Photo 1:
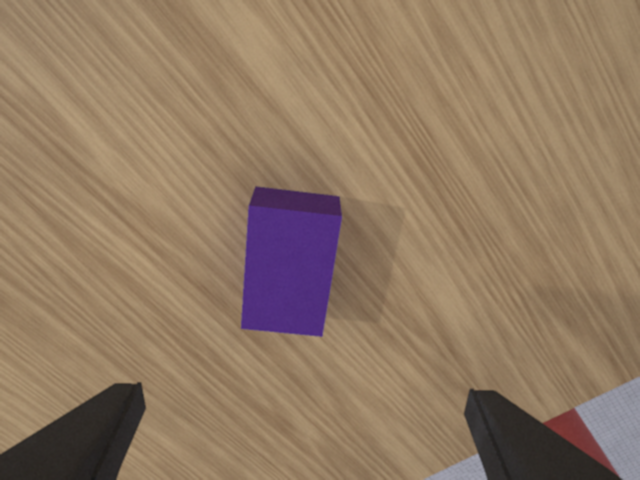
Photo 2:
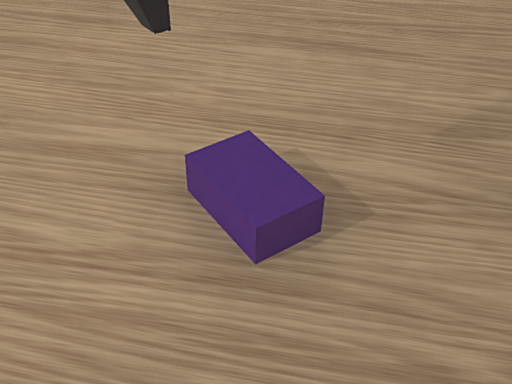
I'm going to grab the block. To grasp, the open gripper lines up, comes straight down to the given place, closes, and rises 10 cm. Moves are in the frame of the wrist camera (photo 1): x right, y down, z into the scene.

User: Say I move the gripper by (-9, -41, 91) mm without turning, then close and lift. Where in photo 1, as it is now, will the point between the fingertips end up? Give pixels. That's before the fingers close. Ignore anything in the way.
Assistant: (293, 247)

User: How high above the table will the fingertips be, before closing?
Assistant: 11 mm

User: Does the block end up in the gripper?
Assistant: Yes.

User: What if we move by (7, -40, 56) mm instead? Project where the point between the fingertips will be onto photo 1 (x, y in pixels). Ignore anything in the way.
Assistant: (327, 251)

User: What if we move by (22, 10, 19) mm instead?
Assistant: (376, 408)
